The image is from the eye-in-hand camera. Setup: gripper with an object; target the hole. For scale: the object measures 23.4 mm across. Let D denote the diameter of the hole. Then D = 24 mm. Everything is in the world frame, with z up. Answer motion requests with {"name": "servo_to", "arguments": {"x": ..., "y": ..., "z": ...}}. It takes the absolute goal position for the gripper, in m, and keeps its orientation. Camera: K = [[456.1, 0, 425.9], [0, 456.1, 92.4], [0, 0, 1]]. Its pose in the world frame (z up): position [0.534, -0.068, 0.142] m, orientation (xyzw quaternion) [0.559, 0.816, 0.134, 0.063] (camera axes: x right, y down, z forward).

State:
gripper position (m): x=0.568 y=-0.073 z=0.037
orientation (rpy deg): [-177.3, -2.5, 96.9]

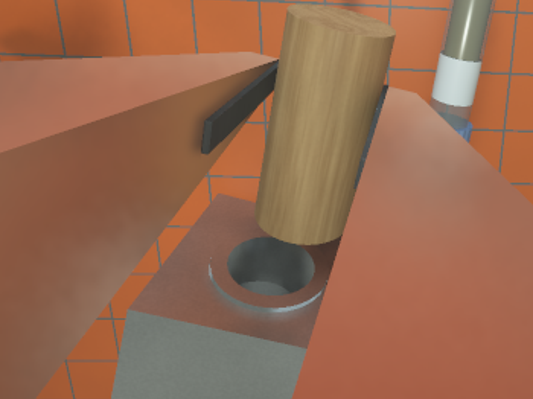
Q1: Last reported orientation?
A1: [-177.3, -2.5, 96.9]

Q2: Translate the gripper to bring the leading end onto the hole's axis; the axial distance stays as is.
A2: {"name": "servo_to", "arguments": {"x": 0.568, "y": -0.078, "z": 0.027}}

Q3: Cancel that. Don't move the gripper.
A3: {"name": "servo_to", "arguments": {"x": 0.568, "y": -0.073, "z": 0.037}}
